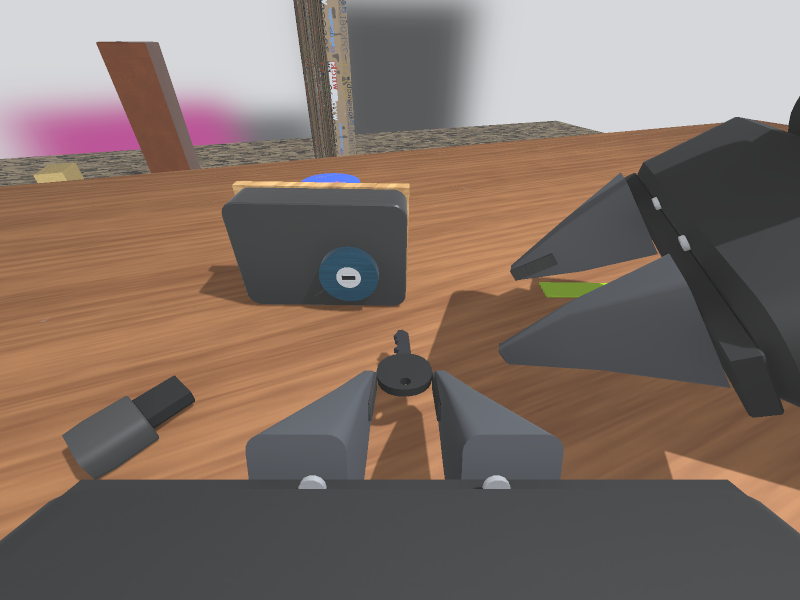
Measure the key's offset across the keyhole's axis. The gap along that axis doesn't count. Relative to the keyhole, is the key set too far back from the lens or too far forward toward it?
Too far back from the lens, 4 mm.
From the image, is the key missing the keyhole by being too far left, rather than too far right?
No
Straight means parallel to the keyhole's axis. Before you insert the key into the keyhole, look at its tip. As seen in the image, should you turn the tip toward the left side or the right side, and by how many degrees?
The right side, 2 degrees
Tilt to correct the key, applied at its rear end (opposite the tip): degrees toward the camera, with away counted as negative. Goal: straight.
-10°
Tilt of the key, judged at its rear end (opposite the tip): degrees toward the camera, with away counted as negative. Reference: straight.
10°
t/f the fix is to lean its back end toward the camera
false
